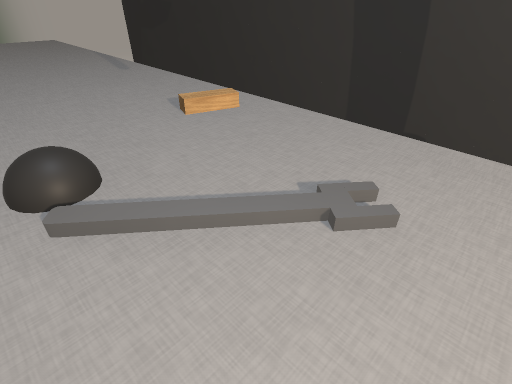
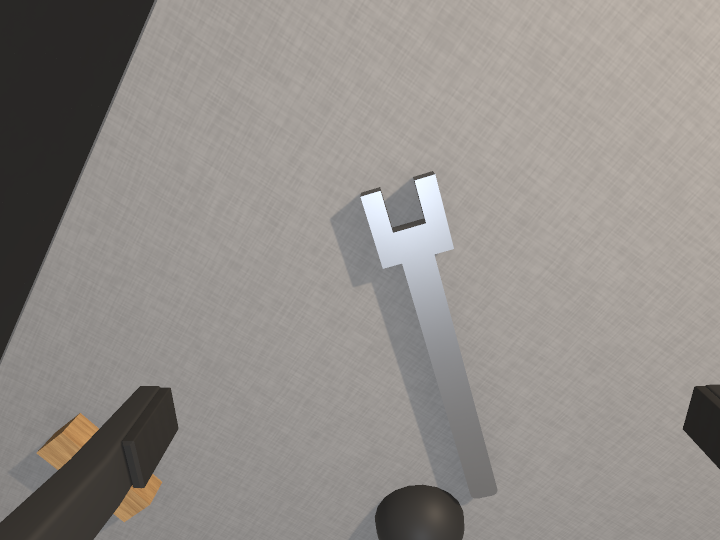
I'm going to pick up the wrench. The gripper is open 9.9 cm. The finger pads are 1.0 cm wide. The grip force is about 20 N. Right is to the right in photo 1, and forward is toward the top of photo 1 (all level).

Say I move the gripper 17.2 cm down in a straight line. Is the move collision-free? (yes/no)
yes
